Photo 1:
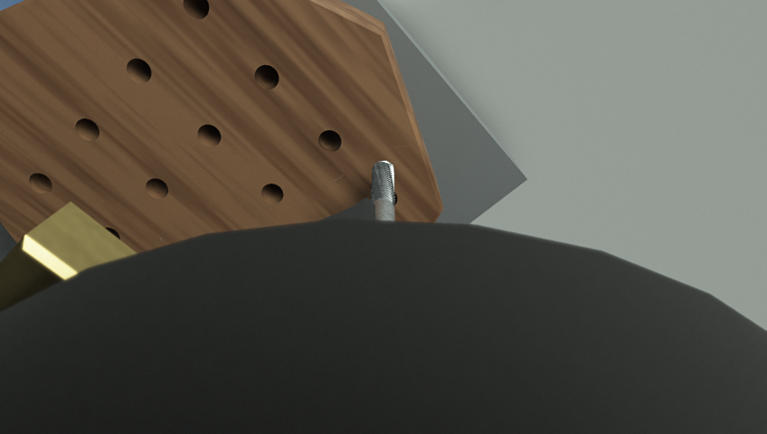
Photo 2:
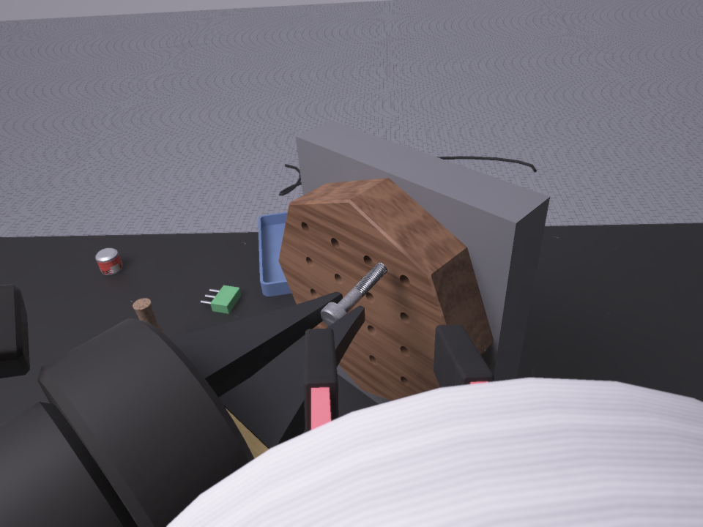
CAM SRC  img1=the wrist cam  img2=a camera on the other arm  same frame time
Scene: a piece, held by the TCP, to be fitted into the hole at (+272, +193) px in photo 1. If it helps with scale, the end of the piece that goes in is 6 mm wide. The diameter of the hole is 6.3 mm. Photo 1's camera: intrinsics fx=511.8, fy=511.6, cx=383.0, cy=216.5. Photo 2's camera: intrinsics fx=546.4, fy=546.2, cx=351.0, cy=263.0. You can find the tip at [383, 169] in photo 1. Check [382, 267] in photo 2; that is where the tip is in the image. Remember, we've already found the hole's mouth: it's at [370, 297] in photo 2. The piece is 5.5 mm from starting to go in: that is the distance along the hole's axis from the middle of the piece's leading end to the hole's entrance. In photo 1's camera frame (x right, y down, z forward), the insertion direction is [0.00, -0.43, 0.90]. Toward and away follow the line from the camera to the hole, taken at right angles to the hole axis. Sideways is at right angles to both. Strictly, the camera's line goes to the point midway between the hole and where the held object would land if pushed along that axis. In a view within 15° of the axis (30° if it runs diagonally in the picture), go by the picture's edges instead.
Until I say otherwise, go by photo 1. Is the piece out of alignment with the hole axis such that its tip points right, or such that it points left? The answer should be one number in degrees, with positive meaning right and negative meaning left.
-2.0
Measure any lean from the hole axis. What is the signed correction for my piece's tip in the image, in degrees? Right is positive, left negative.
2.0°
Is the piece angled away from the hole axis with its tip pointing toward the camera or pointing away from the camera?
Toward
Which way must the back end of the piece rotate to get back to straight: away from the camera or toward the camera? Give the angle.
Toward the camera, 8.8°
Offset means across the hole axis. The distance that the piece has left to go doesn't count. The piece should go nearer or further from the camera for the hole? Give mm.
Further, 17.9 mm.
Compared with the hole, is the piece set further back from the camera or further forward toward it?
Further forward
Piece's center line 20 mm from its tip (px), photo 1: [382, 211]
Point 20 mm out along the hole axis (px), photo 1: [256, 225]
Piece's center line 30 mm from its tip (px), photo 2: [341, 309]
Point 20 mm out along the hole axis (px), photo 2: [341, 317]
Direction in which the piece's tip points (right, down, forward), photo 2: [0.61, -0.59, 0.53]
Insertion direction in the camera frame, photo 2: [0.70, -0.46, 0.54]
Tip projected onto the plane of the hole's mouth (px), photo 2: [390, 262]
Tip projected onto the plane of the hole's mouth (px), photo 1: [383, 163]
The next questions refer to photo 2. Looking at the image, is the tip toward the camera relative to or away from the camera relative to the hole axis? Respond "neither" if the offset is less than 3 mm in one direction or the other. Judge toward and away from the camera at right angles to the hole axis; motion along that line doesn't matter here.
Toward
